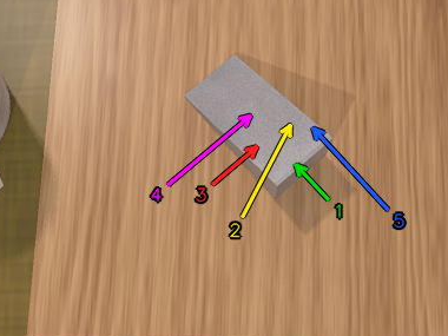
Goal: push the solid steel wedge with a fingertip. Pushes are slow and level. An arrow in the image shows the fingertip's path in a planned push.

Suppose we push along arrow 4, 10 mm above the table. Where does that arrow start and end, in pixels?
From [168, 184] to [250, 116]

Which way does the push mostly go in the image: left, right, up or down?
right

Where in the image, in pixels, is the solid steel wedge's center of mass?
[267, 134]

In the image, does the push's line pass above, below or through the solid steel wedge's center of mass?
Above it

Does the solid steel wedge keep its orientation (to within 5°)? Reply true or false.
false
